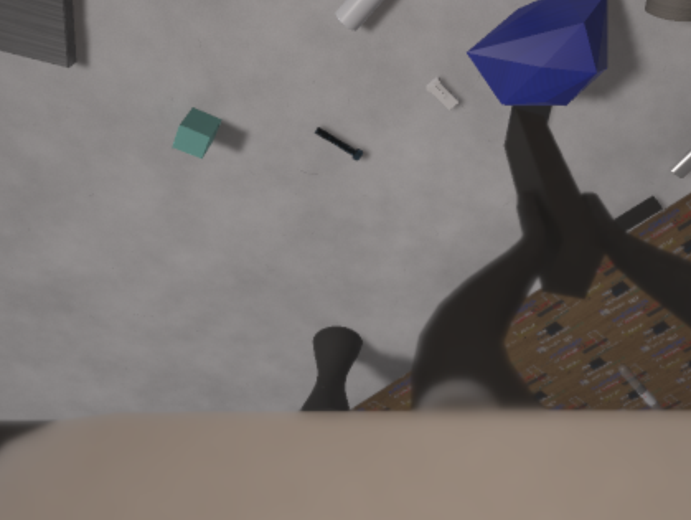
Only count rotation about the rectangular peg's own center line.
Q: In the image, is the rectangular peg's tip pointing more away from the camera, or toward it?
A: away
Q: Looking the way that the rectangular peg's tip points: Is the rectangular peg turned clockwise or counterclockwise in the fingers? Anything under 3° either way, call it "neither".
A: clockwise
